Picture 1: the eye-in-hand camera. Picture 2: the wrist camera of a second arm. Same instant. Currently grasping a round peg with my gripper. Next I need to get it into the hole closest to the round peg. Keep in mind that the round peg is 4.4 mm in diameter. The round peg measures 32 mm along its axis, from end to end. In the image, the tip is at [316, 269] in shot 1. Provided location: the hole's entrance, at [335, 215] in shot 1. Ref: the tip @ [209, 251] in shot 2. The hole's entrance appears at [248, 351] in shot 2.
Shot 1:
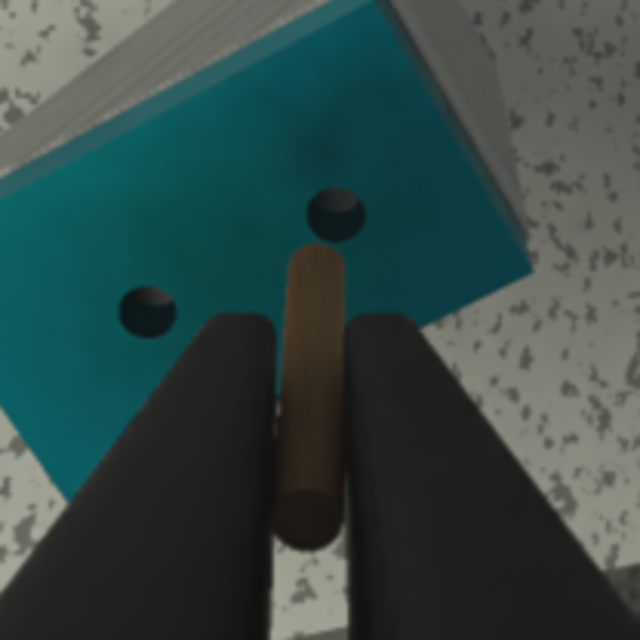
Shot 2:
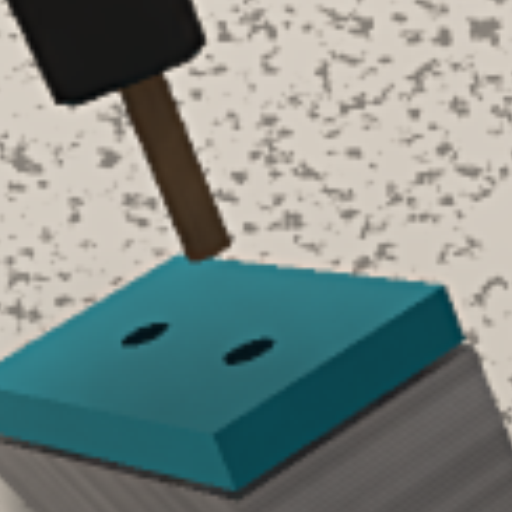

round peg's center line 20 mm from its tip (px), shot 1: [311, 409]
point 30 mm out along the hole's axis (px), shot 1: [338, 412]
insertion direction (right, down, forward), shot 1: [0.01, -0.28, 0.96]
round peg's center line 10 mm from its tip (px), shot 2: [169, 152]
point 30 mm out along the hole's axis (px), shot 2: [127, 53]
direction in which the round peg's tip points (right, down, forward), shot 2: [0.36, 0.87, 0.33]
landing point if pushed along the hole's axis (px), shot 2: [247, 345]
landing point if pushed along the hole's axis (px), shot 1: [317, 214]
